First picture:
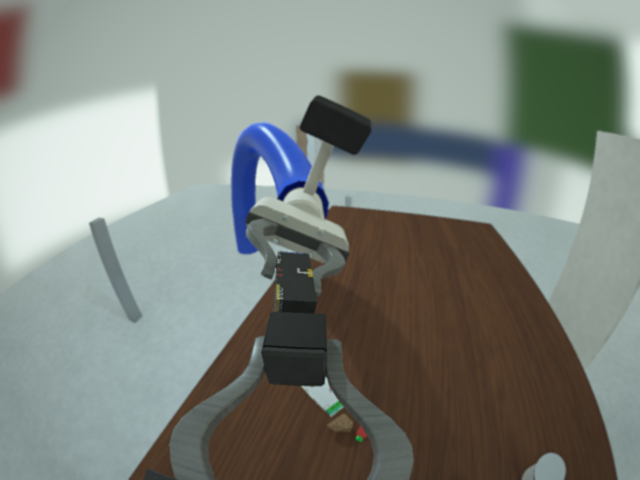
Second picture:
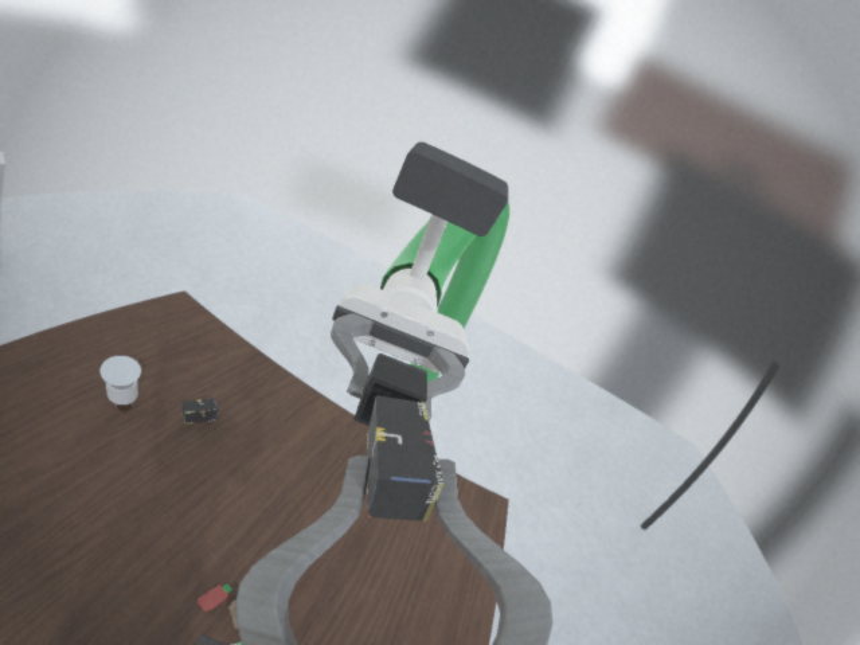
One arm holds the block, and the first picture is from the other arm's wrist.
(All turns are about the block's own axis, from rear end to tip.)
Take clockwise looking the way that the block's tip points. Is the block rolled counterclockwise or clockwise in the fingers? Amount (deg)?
clockwise, 14°
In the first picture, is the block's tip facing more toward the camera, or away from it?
toward
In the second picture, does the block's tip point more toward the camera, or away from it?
away
